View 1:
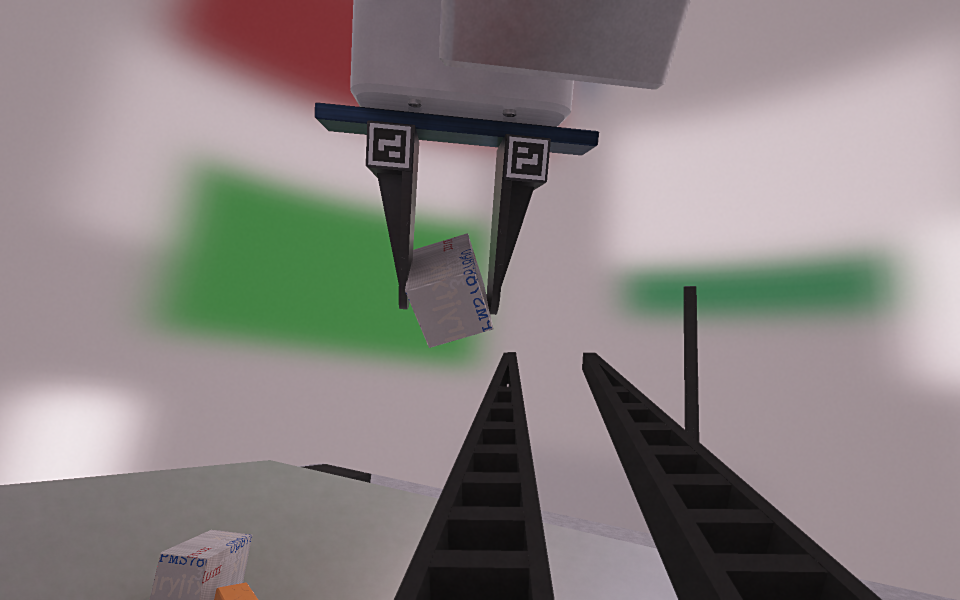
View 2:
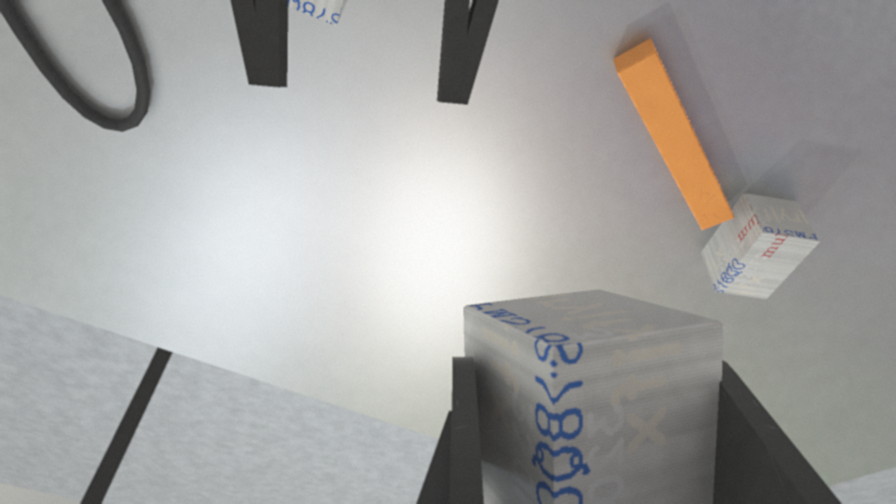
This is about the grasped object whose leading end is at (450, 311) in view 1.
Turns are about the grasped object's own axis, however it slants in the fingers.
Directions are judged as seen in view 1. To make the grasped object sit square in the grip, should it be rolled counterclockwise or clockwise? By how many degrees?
clockwise, 21.8°

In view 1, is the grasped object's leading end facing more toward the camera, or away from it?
toward
